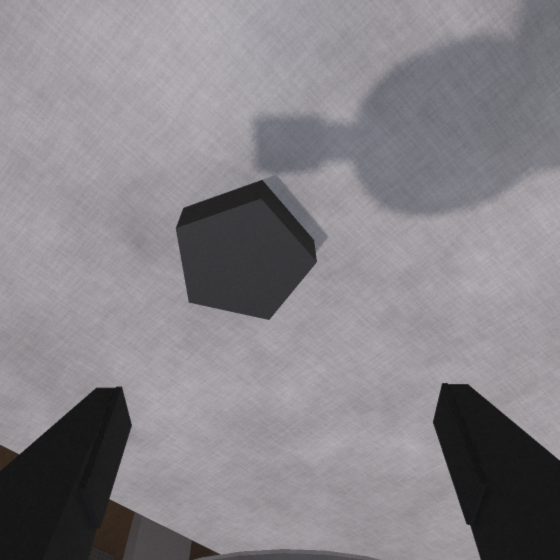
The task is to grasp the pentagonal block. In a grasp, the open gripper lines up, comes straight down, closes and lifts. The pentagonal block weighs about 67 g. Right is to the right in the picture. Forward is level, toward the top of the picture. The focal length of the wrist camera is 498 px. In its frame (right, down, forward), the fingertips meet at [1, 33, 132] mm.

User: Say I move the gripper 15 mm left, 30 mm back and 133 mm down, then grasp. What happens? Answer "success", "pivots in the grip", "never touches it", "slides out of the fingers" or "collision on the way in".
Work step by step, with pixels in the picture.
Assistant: Open fingertips: [172, 251] and [329, 249]
Their height above the table: 8 mm
Way in: clear.
The fingers overlap it by 15 mm from their tips.
Width at the pads: 66 mm
Once gripped, the pads press on it head-on.
Weight: about 67 g
Center of mass: [243, 253], 3 mm horizontally from the middle of where it's gripped
The pads can hold that.
Answer: success

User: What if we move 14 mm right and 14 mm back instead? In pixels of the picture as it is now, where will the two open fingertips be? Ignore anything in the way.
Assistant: [184, 439] and [477, 437]
